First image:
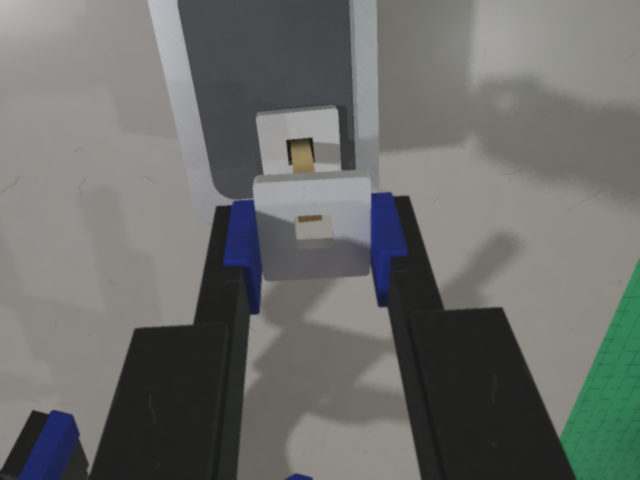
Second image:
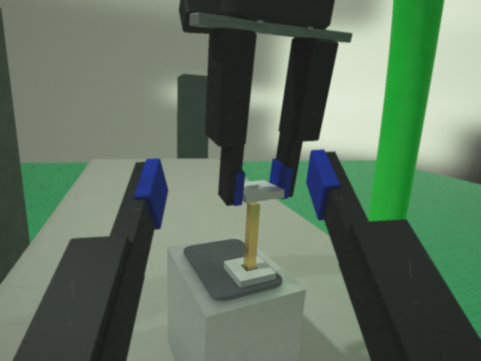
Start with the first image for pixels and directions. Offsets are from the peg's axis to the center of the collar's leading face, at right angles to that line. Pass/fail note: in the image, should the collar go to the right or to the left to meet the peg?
To the left
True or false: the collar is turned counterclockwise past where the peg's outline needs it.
False
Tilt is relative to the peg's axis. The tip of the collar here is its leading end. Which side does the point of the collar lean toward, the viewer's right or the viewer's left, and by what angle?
The viewer's right, 3°
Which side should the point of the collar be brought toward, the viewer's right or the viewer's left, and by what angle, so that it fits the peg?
The viewer's left, 3°
